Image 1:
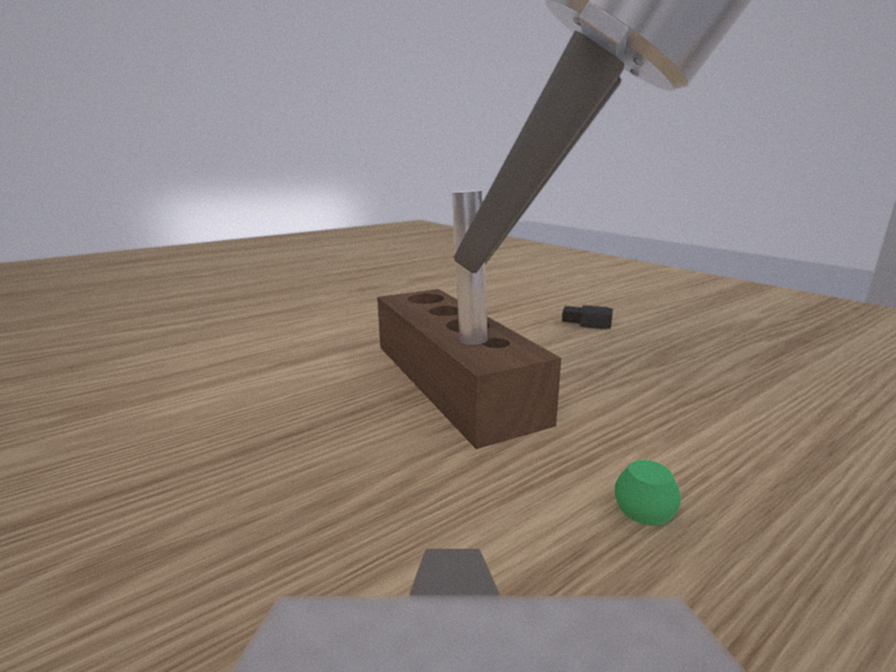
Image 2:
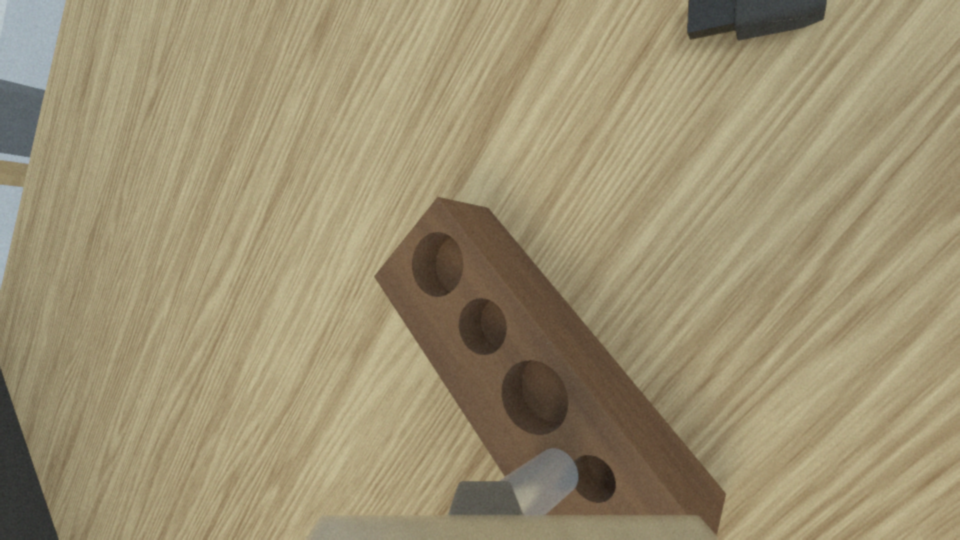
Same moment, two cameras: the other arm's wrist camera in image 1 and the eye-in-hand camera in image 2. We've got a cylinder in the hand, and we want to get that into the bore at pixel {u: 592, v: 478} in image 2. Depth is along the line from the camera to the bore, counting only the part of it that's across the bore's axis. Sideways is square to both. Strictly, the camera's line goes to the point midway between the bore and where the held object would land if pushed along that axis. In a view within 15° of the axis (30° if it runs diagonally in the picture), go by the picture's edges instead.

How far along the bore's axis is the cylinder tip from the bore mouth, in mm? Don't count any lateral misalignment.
0.6 mm
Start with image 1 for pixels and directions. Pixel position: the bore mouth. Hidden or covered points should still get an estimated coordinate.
(495, 342)
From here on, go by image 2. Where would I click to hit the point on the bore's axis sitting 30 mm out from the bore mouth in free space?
(559, 515)
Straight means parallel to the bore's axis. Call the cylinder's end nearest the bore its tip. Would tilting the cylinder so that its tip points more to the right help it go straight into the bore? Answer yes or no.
no
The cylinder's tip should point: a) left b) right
a
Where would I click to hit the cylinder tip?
(557, 471)
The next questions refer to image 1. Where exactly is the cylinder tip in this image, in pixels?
(473, 339)
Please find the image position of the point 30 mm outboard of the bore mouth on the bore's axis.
(496, 293)
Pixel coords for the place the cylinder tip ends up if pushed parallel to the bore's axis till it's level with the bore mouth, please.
(473, 340)
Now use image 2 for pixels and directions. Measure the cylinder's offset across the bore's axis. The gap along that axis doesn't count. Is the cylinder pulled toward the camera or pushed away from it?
pushed
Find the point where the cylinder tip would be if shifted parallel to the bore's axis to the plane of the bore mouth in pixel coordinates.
(557, 470)
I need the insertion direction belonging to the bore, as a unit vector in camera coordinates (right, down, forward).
[0.54, 0.00, 0.84]
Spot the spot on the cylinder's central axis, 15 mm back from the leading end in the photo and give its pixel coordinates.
(537, 485)
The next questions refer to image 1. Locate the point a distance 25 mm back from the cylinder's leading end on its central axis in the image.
(471, 299)
